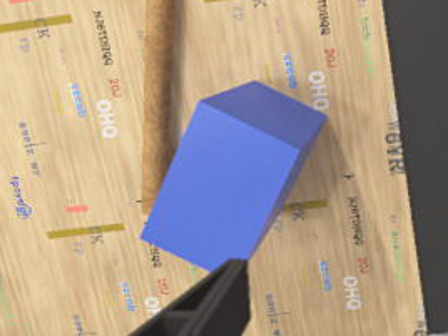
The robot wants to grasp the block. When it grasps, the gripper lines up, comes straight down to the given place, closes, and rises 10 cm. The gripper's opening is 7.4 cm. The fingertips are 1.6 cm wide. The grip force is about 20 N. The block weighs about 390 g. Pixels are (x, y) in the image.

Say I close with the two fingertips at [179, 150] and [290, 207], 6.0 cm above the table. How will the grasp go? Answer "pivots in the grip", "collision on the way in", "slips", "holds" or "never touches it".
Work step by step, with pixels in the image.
Way in: clear.
The fingers overlap it by 2.3 cm from their tips.
Width at the pads: 5.8 cm
Once gripped, the pads press on it head-on.
Weight: about 390 g
Center of mass: [246, 168], 0.1 cm horizontally from the middle of where it's gripped
The pads can hold that.
Answer: holds
